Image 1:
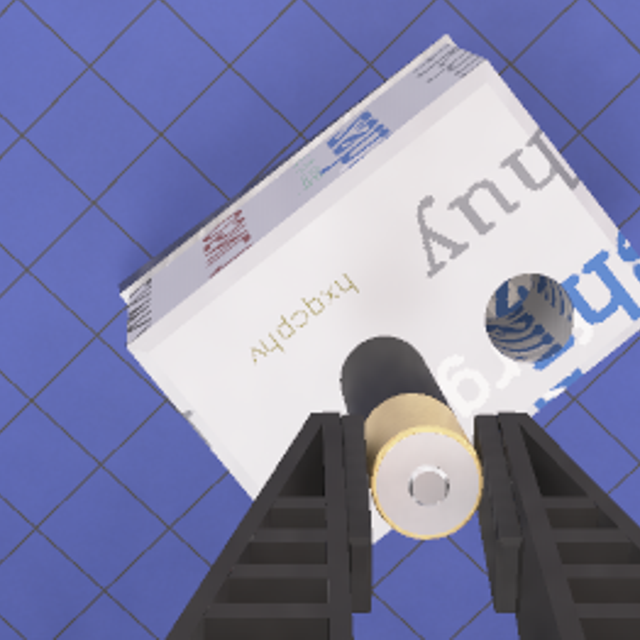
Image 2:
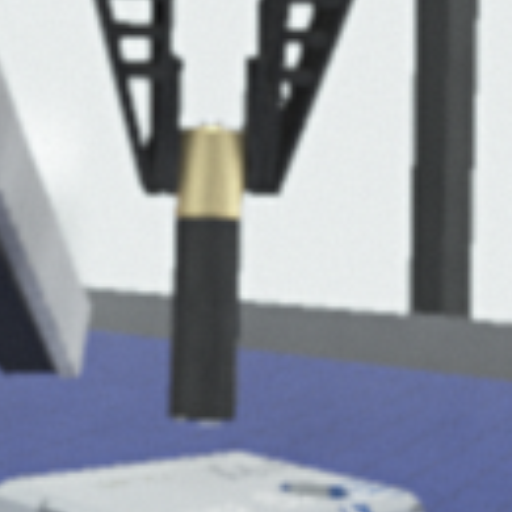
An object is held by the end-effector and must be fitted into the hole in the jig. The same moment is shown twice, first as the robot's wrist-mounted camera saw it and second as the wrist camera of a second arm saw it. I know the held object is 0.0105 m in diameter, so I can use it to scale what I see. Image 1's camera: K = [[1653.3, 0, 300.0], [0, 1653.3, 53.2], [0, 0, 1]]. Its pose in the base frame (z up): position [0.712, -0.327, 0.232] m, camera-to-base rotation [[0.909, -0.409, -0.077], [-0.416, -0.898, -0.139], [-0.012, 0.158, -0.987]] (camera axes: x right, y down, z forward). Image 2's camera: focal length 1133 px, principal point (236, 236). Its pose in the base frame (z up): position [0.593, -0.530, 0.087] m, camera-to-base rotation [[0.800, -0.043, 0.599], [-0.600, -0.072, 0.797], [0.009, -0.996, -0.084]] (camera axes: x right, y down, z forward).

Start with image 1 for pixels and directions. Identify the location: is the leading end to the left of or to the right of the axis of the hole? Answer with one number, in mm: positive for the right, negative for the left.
-19.9
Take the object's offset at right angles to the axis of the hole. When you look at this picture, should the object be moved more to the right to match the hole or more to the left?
right
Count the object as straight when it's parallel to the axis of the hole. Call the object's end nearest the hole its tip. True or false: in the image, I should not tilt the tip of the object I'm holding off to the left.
False
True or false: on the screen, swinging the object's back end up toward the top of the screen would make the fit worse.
True
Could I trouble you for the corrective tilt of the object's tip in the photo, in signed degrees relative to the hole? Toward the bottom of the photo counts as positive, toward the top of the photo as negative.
-3°
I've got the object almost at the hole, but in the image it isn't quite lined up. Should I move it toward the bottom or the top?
top
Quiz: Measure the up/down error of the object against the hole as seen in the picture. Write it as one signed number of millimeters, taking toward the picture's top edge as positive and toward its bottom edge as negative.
-4.3 mm
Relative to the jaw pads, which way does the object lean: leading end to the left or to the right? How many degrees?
2 deg left
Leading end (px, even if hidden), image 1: (384, 379)
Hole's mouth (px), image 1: (529, 318)
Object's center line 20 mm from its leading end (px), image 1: (401, 420)
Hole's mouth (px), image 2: (314, 490)
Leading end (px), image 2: (202, 419)
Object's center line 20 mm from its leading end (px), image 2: (206, 286)
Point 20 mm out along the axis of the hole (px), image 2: (325, 364)
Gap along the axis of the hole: 10.8 mm
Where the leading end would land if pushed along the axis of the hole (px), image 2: (195, 490)
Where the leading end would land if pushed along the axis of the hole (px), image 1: (371, 355)
